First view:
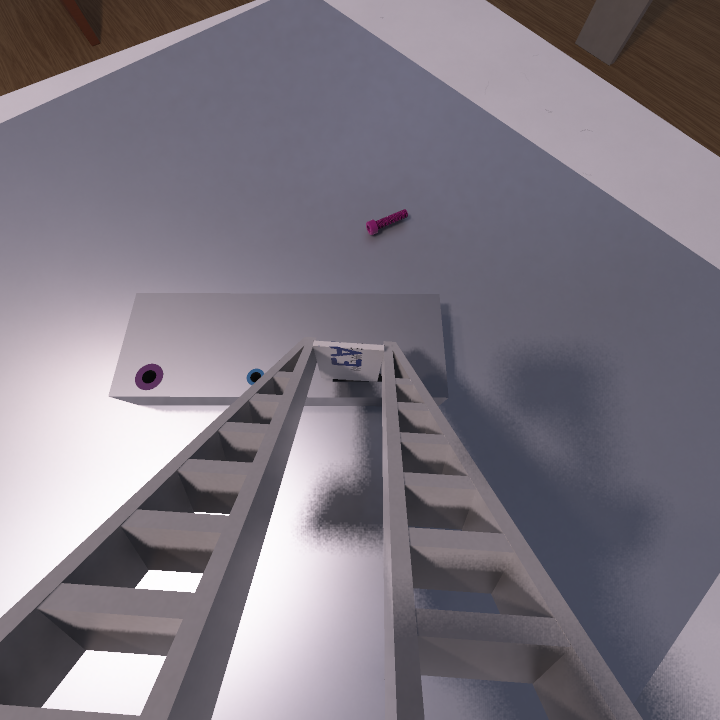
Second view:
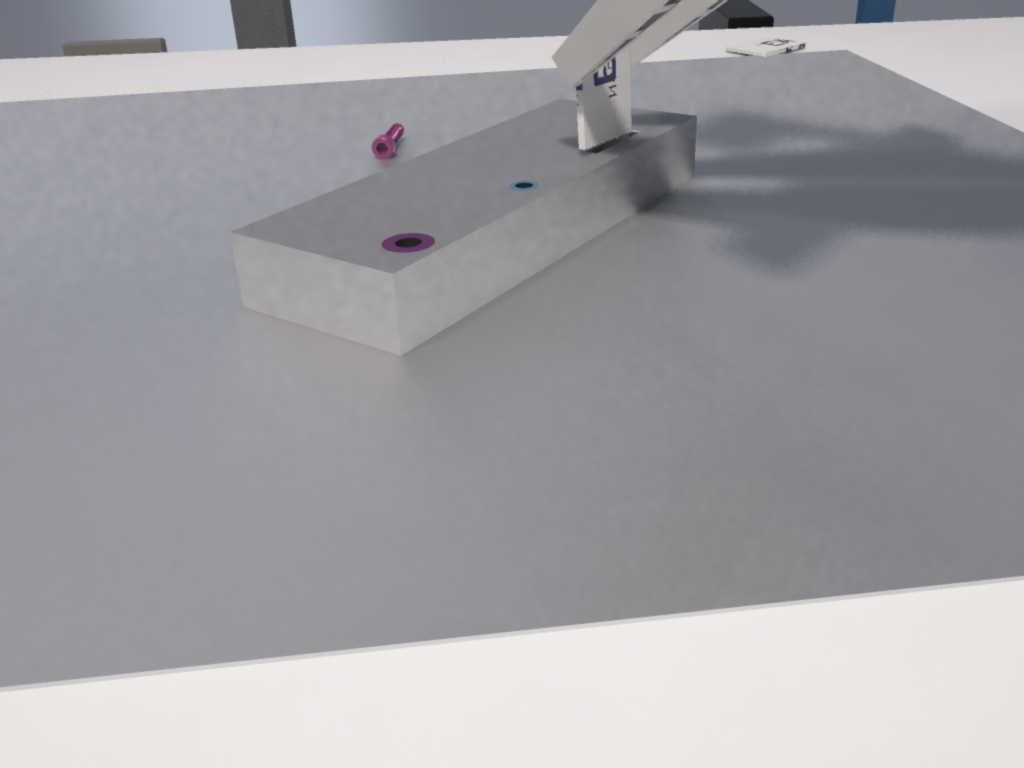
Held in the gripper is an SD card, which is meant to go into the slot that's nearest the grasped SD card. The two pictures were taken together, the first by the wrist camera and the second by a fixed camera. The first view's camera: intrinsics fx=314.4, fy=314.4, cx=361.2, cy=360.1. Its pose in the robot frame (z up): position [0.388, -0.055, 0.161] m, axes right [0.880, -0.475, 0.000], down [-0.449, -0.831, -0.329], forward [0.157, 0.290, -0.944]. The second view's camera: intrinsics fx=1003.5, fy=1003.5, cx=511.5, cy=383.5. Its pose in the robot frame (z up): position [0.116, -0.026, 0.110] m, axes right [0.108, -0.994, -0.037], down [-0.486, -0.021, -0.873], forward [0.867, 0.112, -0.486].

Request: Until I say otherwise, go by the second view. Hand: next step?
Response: Swing the SD card's upper end 2.6 degrees right and 3.4 degrees to the near side, pivoting on its lower end. Turn it 3.2 degrees counterclockwise, as seen from its upper end. Shift the SD card 2.2 mm right and 5.1 mm to the far side. Then guide it straight in.
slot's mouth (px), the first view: (362, 377)
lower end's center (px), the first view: (349, 377)
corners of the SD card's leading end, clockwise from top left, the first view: (321, 373), (377, 377), (377, 381), (321, 378)
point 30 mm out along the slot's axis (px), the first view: (362, 353)
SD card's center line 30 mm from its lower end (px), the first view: (348, 347)
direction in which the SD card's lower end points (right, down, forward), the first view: [-0.03, 0.39, 0.92]
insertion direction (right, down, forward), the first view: [0.00, 0.33, 0.94]
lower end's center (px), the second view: (606, 140)
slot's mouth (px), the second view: (613, 141)
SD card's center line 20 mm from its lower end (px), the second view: (603, 68)
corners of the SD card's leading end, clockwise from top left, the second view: (579, 149), (625, 131), (631, 132), (585, 150)
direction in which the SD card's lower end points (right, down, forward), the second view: [0.08, 0.90, 0.43]
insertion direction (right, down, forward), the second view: [0.04, 0.87, 0.49]
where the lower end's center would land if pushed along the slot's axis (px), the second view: (605, 146)
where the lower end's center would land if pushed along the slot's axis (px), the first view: (349, 378)
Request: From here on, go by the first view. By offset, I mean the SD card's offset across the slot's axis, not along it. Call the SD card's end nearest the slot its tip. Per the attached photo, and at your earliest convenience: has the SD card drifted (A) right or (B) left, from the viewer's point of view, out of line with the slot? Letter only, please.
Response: B
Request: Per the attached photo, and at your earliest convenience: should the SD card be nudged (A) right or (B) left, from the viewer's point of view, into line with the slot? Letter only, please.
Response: A
